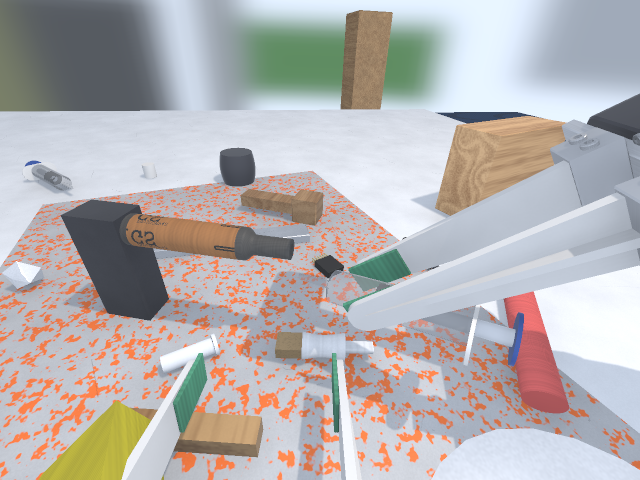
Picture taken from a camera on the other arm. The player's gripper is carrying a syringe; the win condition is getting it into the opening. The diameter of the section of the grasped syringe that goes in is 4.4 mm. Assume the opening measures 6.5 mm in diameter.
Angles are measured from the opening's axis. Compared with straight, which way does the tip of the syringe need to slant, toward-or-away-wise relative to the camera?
Toward the camera

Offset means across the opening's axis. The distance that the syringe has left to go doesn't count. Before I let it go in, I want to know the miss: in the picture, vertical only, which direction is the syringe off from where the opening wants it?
Down

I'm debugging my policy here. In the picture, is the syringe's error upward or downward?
Downward

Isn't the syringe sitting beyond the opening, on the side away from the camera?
Yes

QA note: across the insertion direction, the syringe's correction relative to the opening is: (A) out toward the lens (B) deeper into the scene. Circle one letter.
A

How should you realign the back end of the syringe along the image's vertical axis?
Tilt it up

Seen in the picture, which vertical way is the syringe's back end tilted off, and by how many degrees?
Down, 6.1°
